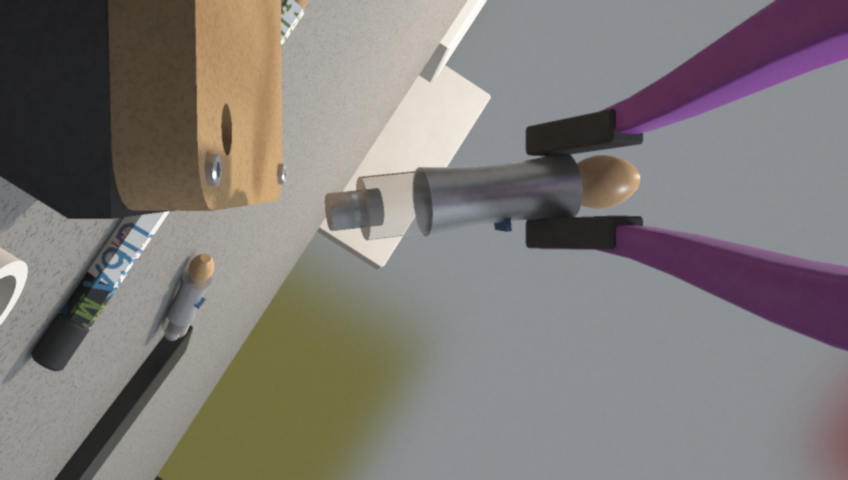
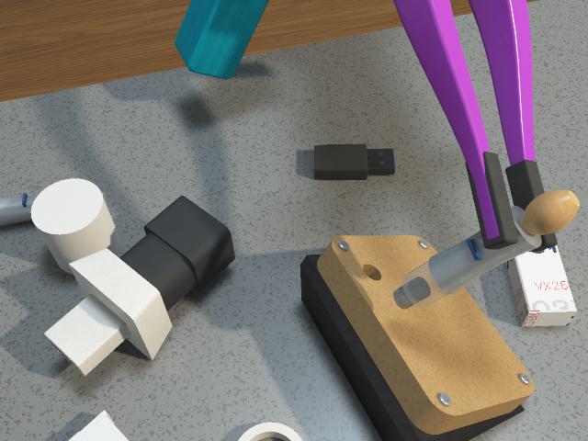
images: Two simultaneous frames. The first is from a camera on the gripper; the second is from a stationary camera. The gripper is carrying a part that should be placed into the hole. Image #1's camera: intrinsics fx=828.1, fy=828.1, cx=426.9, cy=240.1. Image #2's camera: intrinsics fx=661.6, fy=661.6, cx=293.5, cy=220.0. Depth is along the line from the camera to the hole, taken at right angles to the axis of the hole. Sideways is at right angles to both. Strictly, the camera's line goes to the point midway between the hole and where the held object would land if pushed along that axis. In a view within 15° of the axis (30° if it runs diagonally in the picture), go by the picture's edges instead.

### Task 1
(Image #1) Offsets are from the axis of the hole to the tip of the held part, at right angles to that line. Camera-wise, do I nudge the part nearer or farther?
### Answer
nearer
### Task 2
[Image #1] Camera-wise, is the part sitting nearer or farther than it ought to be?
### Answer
farther
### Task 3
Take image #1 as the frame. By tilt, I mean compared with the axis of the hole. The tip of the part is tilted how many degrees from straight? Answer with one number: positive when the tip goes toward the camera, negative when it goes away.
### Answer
+15°
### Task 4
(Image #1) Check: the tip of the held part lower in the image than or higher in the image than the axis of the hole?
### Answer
Lower
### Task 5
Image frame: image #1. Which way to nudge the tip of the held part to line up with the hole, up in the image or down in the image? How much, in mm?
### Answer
Up, 13.0 mm
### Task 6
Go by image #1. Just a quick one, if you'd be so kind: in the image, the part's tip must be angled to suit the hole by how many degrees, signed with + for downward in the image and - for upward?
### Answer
-6°
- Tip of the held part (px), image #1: (328,212)
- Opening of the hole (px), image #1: (226,129)
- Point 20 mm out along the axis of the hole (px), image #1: (364,130)
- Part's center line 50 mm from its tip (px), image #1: (588,183)
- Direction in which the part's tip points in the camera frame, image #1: [-0.95, 0.12, -0.27]
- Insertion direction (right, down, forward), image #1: [-1.00, 0.00, -0.03]
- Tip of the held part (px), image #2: (400,299)
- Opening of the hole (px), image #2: (372,272)
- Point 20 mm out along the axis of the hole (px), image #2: (404,231)
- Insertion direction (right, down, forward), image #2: [-0.46, 0.70, 0.54]
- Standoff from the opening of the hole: 12.7 mm
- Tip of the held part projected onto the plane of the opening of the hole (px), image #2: (378,325)
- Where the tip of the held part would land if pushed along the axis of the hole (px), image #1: (254,212)
